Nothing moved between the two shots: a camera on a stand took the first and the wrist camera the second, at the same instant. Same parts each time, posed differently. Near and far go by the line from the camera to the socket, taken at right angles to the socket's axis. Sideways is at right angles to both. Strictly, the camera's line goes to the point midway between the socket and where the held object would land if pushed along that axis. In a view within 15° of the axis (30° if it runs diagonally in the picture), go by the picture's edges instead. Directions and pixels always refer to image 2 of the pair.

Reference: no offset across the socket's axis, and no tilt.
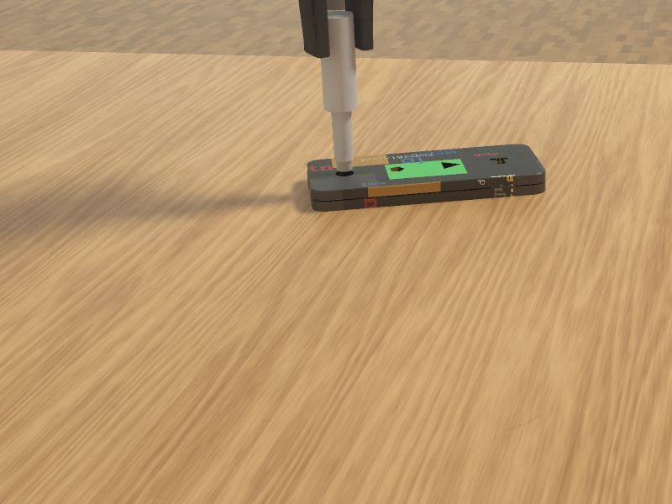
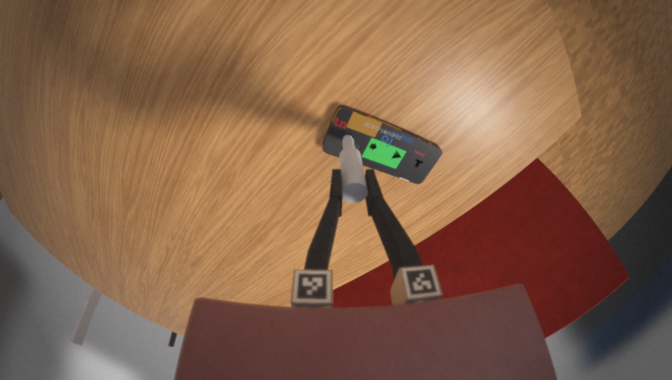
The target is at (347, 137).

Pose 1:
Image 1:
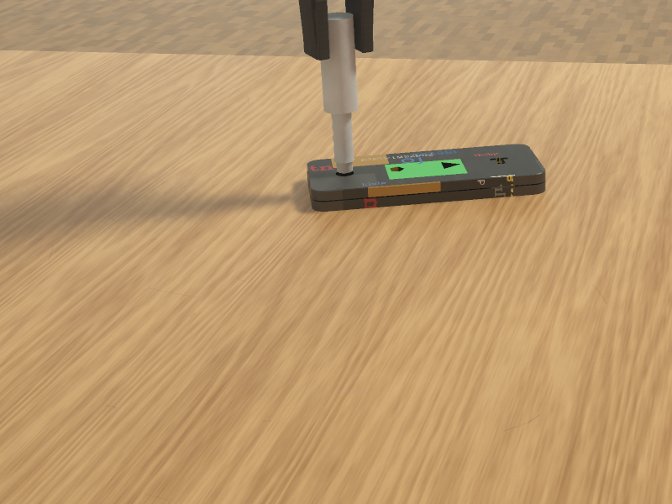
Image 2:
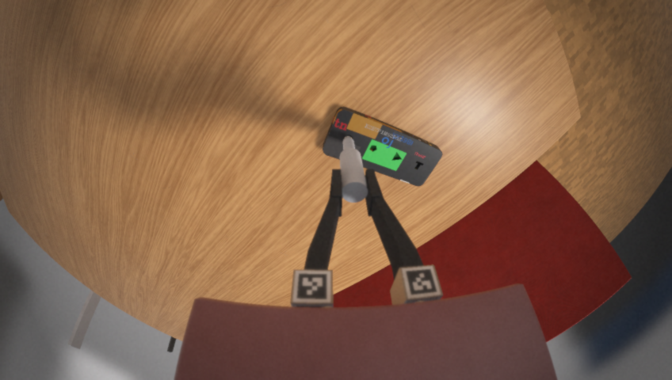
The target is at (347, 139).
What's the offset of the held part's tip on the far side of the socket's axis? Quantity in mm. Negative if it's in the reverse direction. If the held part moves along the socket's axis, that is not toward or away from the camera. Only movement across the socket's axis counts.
0.3

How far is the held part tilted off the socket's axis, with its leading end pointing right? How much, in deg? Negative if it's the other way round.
0.3

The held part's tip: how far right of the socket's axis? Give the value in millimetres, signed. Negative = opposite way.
0.0

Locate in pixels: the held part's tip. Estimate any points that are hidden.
(348, 140)

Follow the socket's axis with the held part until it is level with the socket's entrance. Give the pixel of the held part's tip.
(347, 139)

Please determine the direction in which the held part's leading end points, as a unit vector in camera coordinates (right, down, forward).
[-0.01, -0.61, 0.79]

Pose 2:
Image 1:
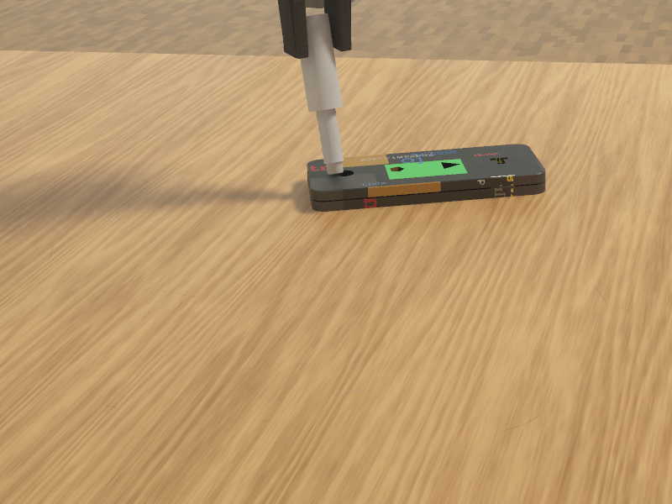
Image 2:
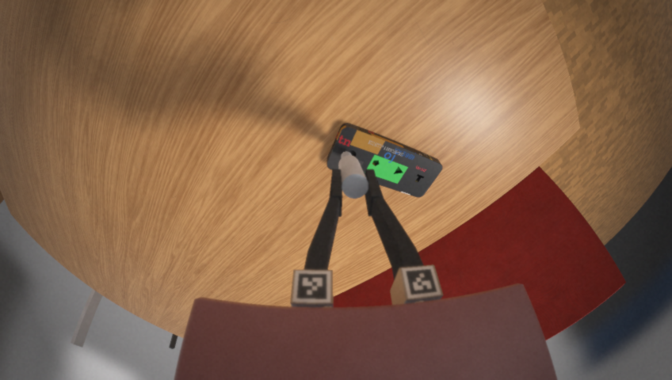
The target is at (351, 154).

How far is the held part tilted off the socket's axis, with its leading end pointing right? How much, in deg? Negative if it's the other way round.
-3.2

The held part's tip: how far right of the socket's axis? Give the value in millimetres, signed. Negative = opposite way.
-5.2

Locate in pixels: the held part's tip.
(345, 155)

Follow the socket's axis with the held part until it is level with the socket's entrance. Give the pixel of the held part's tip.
(345, 154)

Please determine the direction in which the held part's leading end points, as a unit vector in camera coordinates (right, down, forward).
[-0.04, -0.39, 0.92]

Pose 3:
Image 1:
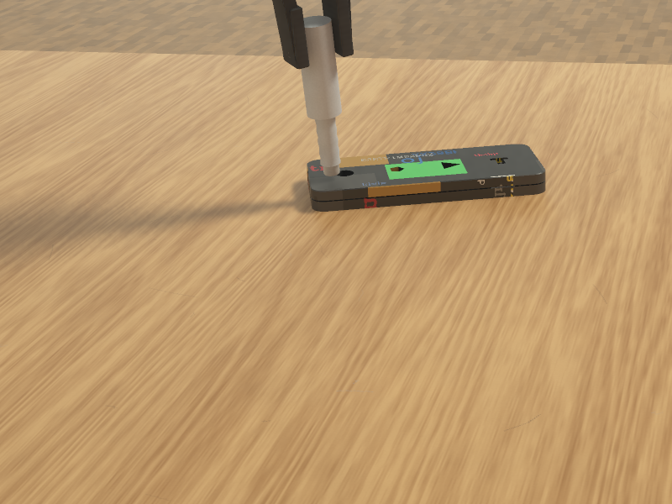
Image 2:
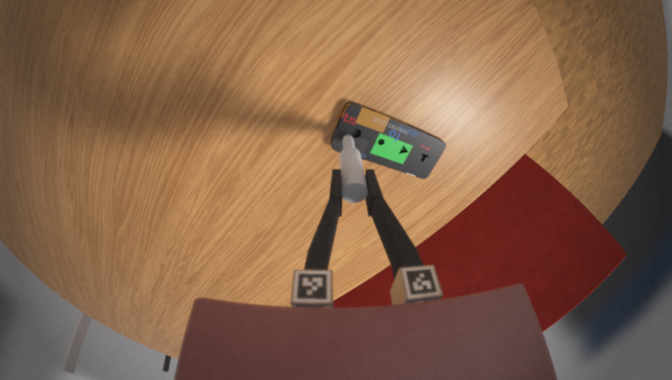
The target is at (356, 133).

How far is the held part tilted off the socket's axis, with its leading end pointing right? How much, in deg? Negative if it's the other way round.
6.2

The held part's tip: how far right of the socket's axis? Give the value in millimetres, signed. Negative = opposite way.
-9.3

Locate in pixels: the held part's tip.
(347, 138)

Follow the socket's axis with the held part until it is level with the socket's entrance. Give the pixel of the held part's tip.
(347, 137)

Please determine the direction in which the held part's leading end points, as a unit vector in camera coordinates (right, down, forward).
[-0.02, -0.63, 0.78]

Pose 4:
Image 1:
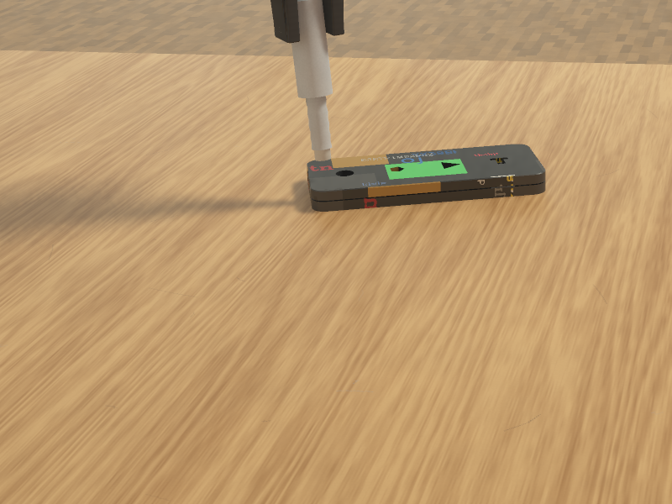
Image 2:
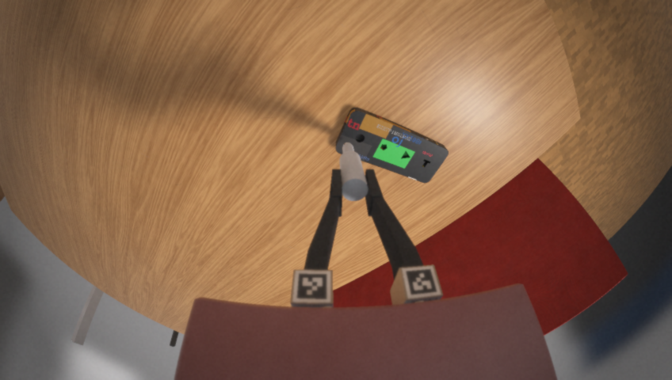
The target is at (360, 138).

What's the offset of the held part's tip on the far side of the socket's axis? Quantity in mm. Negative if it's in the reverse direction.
0.5

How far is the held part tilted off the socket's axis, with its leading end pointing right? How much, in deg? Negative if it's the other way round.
-1.4

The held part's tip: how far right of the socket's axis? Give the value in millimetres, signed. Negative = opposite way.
-13.0

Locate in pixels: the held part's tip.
(347, 146)

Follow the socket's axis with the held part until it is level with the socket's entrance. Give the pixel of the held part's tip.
(346, 140)

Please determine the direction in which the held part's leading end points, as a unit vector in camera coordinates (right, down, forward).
[-0.02, -0.52, 0.85]
